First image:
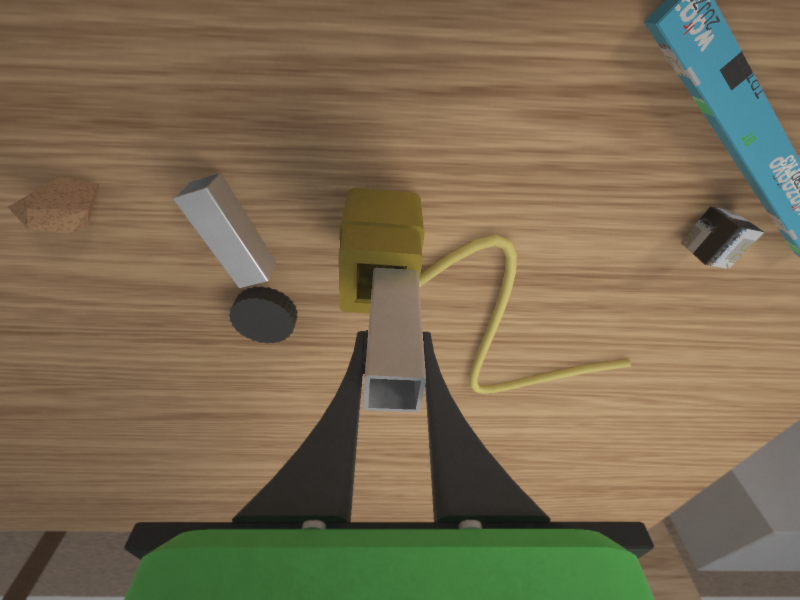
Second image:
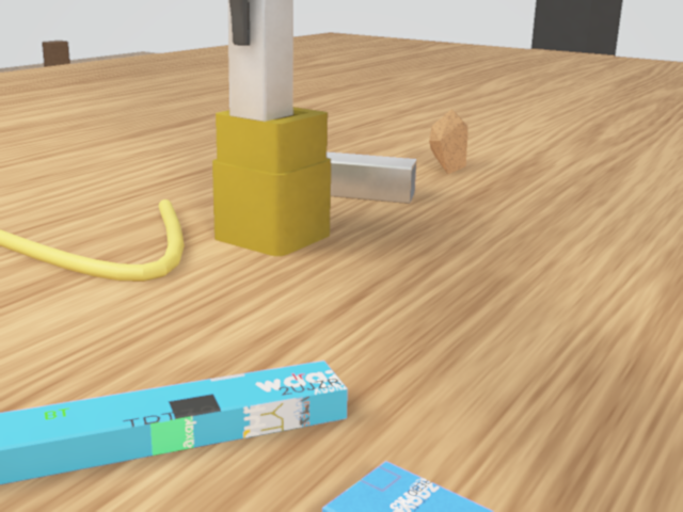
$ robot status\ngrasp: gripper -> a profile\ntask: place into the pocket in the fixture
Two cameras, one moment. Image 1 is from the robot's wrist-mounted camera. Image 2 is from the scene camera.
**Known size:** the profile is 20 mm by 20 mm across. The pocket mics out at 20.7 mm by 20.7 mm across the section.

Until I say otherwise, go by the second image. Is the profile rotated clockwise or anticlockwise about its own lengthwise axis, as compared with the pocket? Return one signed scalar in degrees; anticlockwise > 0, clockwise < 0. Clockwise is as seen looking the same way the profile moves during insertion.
1
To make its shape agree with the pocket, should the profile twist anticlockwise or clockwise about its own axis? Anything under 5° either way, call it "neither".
neither
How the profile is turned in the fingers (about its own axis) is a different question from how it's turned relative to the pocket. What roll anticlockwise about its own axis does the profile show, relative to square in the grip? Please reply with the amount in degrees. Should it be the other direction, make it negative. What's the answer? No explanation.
-4
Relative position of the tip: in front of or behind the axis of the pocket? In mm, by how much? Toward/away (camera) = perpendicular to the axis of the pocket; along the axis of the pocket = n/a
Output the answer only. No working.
In front, 5.5 mm
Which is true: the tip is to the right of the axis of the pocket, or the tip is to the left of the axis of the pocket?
Left
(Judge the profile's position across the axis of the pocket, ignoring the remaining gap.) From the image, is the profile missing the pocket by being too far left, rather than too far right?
Yes
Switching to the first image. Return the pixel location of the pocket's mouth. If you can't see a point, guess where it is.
(378, 285)
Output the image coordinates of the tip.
(394, 286)
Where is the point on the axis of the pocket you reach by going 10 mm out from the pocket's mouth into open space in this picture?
(378, 299)
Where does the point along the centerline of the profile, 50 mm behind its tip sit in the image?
(393, 374)
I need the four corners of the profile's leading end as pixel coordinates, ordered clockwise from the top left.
(373, 267), (418, 270), (413, 304), (372, 301)
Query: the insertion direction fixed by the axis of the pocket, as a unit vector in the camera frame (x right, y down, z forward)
[-0.01, -0.65, 0.76]
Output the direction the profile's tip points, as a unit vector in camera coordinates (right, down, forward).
[-0.01, -0.65, 0.76]
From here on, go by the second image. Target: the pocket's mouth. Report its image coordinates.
(272, 112)
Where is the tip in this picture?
(261, 114)
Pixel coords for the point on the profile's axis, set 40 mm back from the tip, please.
(260, 18)
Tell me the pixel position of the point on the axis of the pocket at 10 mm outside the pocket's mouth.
(272, 89)
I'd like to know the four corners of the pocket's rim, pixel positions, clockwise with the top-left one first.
(238, 113), (269, 106), (305, 112), (275, 119)
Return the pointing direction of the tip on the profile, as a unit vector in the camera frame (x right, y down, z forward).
[-0.02, 0.94, 0.34]
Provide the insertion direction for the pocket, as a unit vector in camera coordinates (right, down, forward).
[-0.02, 0.94, 0.34]
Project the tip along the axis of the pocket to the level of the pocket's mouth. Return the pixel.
(261, 115)
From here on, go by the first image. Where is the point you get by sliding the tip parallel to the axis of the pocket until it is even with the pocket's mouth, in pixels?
(394, 286)
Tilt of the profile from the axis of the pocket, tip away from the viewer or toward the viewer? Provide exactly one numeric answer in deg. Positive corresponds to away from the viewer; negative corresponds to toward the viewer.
0
